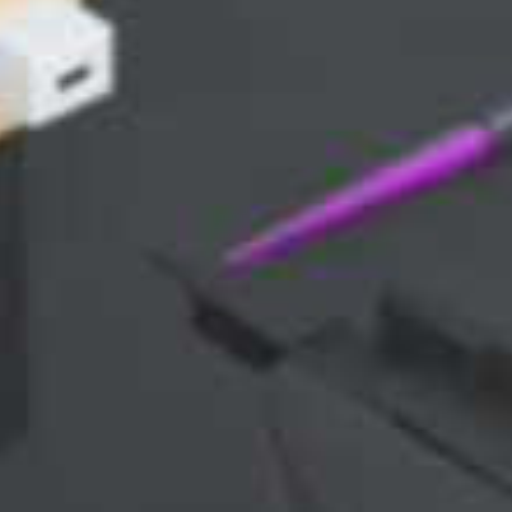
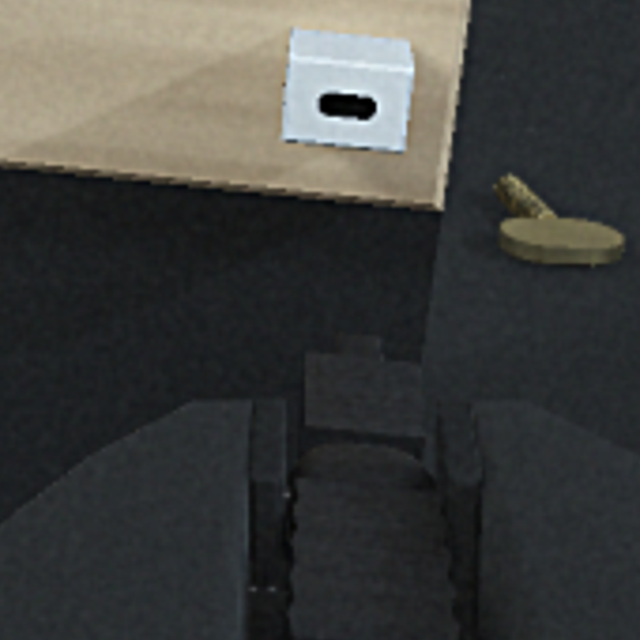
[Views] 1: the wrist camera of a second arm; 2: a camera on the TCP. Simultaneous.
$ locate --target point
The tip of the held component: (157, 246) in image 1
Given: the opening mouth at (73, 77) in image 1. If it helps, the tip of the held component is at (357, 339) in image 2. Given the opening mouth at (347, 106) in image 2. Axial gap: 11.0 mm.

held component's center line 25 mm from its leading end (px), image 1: (312, 348)
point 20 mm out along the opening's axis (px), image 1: (196, 153)
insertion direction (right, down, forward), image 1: [-0.68, -0.46, 0.58]
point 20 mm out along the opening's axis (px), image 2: (350, 170)
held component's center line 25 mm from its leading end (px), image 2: (360, 461)
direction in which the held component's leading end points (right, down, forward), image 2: [0.01, -0.36, 0.93]
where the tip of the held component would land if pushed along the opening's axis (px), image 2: (355, 296)
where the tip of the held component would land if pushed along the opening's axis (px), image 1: (93, 204)

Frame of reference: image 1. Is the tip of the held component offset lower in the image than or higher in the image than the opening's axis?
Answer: lower

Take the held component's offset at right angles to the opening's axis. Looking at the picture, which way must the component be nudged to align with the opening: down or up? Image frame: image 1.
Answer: Up

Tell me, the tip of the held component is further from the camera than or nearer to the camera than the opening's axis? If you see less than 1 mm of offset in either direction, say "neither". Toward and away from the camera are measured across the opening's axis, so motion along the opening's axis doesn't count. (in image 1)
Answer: further

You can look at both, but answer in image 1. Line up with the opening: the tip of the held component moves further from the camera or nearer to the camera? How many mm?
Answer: nearer, 15.0 mm
